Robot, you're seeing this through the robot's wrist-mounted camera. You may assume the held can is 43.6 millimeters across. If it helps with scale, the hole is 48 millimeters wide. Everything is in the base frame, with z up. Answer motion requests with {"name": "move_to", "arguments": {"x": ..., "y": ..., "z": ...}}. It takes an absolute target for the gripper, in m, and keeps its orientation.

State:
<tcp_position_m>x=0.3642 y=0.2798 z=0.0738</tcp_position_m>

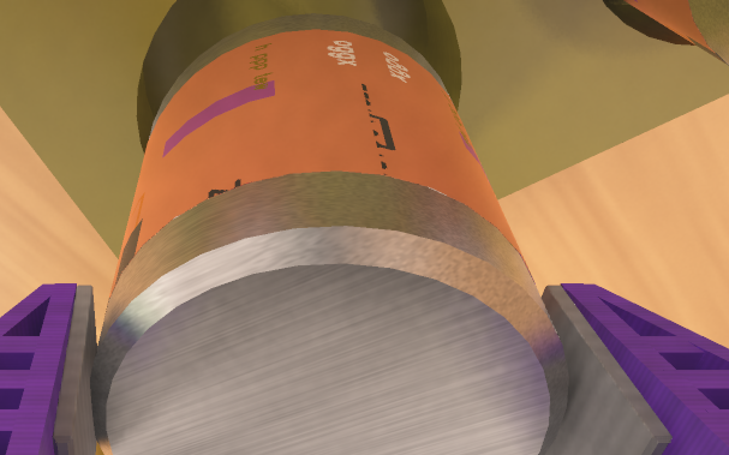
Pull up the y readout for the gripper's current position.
0.2798 m
